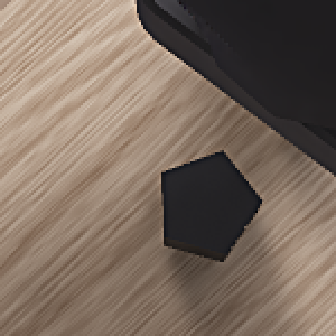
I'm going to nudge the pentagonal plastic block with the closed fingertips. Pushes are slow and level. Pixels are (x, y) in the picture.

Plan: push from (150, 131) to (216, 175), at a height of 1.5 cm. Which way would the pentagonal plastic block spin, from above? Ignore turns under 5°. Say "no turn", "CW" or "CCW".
CW

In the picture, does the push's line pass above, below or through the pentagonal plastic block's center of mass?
Above it

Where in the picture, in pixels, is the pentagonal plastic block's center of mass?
(206, 208)

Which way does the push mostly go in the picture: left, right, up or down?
right
